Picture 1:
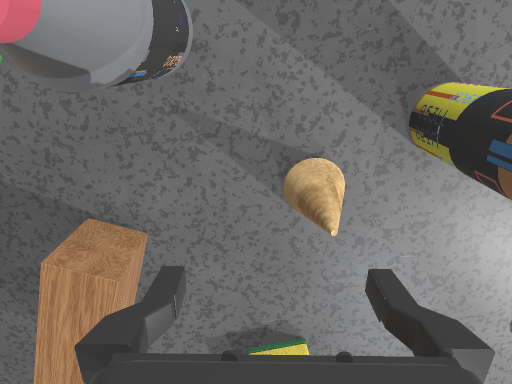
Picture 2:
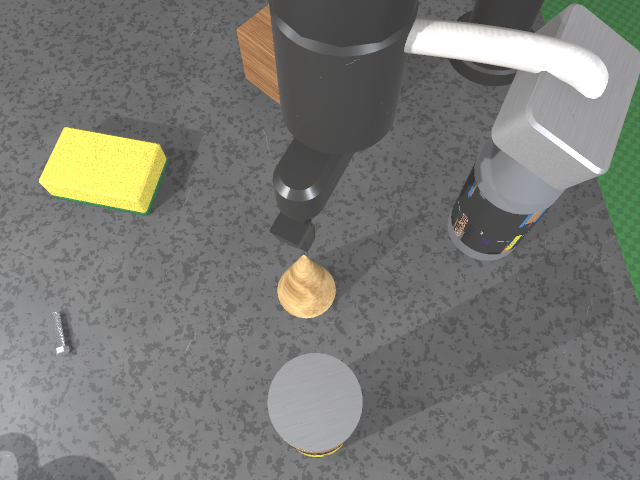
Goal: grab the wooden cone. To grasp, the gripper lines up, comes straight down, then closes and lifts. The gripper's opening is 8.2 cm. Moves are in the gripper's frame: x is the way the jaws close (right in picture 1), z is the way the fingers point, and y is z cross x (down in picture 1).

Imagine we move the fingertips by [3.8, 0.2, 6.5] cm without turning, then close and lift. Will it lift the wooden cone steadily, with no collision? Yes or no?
Yes

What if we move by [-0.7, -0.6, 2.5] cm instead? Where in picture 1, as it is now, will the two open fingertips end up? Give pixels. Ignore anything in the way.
[180, 238] and [339, 241]

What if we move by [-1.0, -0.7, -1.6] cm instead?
[151, 287] and [355, 289]
